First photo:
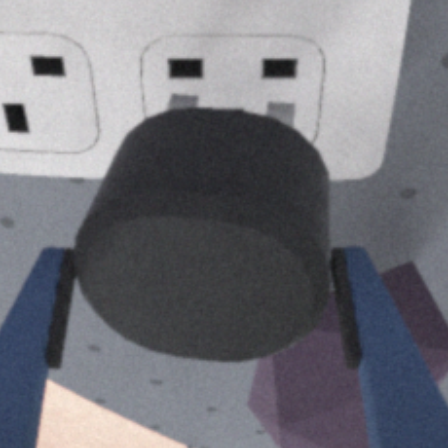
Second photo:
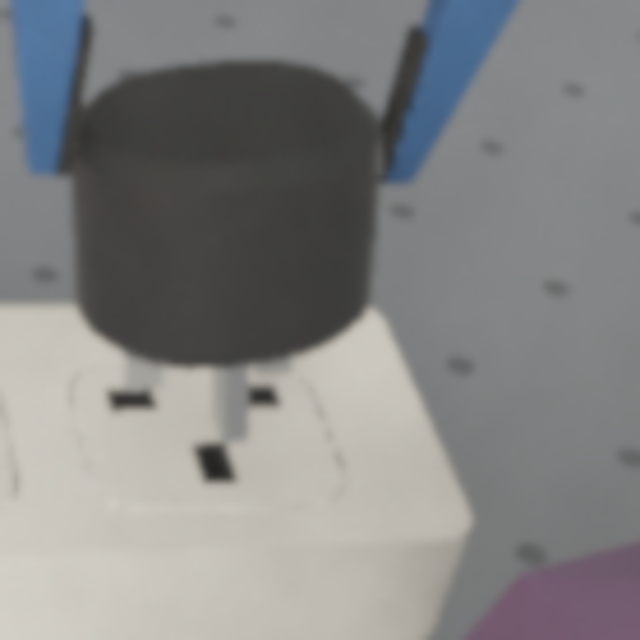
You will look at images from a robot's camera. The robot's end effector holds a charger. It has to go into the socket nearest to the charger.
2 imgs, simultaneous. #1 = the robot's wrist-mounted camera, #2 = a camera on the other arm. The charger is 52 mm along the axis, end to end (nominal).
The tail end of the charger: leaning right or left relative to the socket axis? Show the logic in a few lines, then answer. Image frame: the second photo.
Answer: Leading end at (219,407)
50 mm back along its center line: (223,120)
If it were straight, that would be at (276,141)
The difference has a component of 56.7 px left
At about 6.83 px/mm, that's 56.7 / 6.83 = 8.3 mm
Its tail end leans asin(8.3 / 50) = 10° that way, so its leading end points right
=> Left
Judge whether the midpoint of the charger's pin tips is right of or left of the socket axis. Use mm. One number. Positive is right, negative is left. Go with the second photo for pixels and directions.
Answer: 1.4
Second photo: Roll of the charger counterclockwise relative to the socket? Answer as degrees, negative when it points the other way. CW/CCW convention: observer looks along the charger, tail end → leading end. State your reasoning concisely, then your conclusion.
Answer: Across its leading end, its midline runs from (134,417) to (304,396)
Matched to the socket, that would run from (134,417) to (303,396)
So it's rolled about 1° clockwise
=> -1
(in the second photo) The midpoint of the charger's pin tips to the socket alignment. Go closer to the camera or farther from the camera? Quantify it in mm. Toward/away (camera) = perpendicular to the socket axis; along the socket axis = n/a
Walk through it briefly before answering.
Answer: The second photo: leading end at (219,407), socket at (205,433)
The first photo: leading end at (231,139), socket at (232,100)
Let g be the gap along the axis, d the offset away from the second photo's camera, and s the offset to the right in the second photo
s ≈ 1.4 mm
In the second photo it looks 4.7 mm out along the axis: 0.78 g + 0.63 d = 4.7
In the first photo it looks 9.3 mm out along the axis: 0.62 g - 0.73 d + 0.28 s = 9.3
Solving: g = 9.4 mm, d = -4.2 mm
=> Farther, 4.2 mm
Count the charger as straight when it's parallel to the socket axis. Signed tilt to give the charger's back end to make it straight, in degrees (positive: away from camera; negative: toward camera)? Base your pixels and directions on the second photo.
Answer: -6°
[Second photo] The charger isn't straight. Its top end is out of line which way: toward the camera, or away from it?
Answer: away
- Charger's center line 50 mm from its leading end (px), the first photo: (197,290)
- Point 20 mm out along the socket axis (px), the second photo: (224,339)
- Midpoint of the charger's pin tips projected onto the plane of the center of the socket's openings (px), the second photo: (210,450)
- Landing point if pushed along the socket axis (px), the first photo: (231,114)
